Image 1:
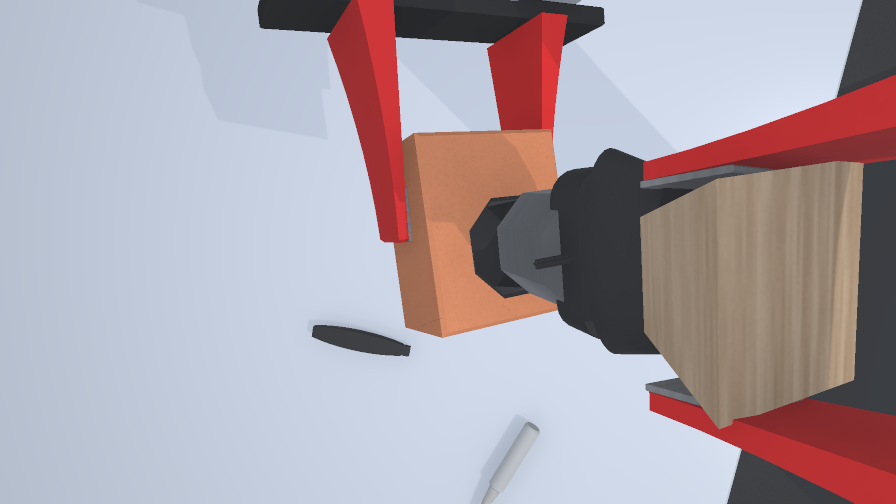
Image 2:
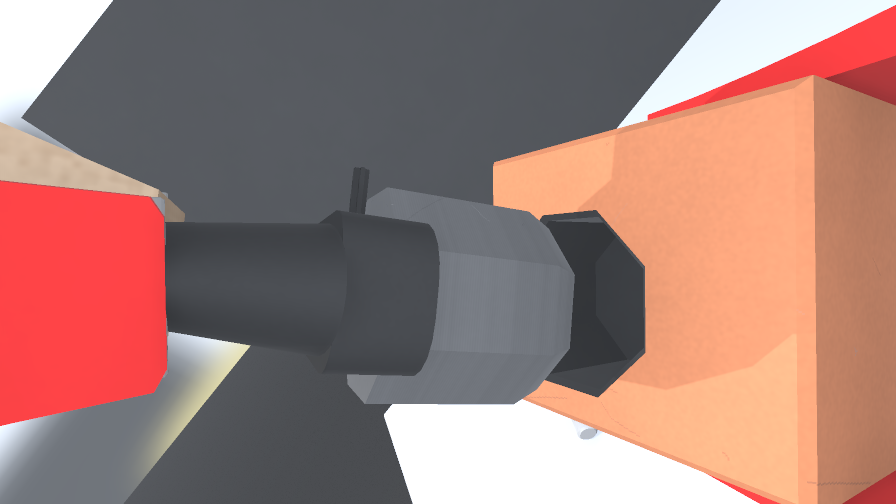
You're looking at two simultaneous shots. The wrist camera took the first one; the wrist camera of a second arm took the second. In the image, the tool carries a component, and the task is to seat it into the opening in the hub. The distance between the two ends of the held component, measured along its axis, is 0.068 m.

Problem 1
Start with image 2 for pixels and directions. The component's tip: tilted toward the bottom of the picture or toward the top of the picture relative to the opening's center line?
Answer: Down
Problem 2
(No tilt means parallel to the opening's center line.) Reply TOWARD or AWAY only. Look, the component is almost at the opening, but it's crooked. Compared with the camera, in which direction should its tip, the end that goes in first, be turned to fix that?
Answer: AWAY
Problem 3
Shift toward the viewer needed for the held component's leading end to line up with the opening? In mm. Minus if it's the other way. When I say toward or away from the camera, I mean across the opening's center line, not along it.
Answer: -1
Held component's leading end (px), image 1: (536, 239)
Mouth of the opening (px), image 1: (515, 245)
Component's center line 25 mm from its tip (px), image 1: (595, 251)
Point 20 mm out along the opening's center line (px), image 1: (560, 241)
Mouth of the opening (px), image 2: (568, 300)
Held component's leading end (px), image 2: (525, 305)
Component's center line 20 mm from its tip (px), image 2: (398, 294)
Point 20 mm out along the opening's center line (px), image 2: (466, 308)
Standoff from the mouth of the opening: 10 mm
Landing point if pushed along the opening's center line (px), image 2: (574, 301)
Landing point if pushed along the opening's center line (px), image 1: (514, 241)
